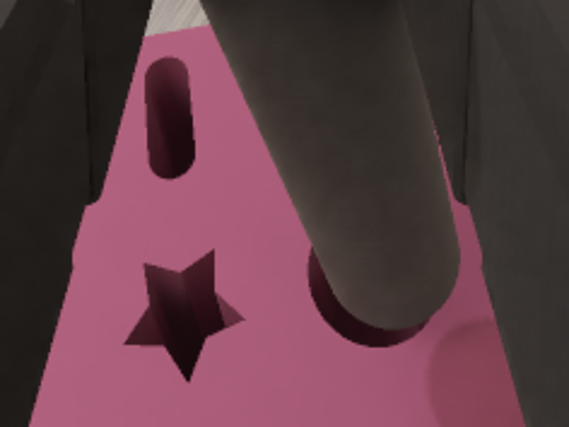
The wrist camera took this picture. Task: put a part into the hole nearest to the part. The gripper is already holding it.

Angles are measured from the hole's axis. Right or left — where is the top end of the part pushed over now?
It is pushed over to the left.
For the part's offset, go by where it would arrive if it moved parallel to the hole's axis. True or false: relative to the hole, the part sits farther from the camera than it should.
False
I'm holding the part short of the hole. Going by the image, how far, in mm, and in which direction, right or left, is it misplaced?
2.7 mm, right
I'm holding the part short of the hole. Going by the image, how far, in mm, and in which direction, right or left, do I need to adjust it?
2.7 mm, left
